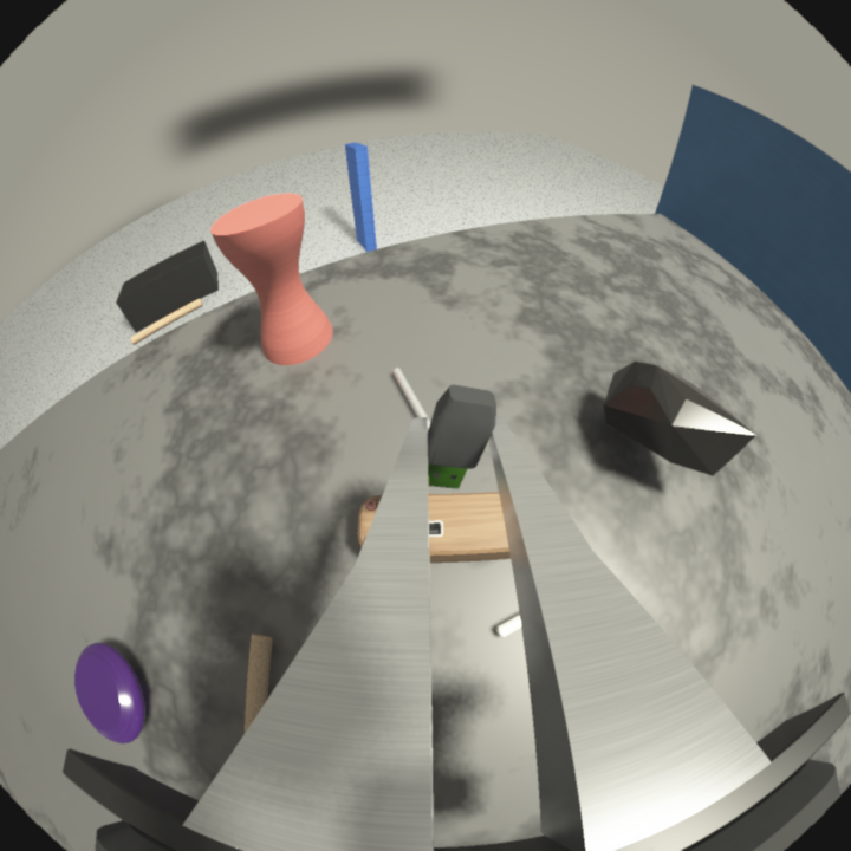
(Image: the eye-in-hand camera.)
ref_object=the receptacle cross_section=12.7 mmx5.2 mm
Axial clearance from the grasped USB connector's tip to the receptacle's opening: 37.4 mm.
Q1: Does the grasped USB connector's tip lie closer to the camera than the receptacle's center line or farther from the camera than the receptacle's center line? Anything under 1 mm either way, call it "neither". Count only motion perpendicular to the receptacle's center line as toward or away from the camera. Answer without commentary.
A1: Farther
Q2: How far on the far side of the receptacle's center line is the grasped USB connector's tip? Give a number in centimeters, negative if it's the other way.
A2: 0.5
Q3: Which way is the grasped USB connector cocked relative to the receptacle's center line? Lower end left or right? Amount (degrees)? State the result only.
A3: 12° left
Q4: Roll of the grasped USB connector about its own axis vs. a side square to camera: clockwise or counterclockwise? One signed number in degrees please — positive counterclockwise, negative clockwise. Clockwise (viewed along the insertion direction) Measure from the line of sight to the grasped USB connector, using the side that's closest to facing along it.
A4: 20
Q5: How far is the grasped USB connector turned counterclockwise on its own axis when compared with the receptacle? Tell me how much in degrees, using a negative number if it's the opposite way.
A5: -1
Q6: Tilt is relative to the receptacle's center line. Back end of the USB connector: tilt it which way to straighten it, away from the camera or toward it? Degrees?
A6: Toward the camera, 17°
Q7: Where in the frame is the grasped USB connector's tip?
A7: (439, 482)
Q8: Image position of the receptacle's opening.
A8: (425, 528)
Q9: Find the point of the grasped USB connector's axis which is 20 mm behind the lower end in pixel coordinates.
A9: (457, 436)
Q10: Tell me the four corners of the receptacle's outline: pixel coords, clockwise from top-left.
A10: (410, 523), (441, 522), (441, 534), (410, 535)
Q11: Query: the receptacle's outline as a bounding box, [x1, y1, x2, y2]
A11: [410, 522, 441, 535]
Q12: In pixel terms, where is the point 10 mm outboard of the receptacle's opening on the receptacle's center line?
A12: (425, 521)
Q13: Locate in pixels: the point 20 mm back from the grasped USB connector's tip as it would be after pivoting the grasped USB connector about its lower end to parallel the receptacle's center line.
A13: (442, 452)
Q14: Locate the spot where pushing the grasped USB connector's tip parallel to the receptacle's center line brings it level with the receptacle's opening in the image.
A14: (436, 517)
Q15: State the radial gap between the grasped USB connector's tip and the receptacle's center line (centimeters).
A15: 0.7
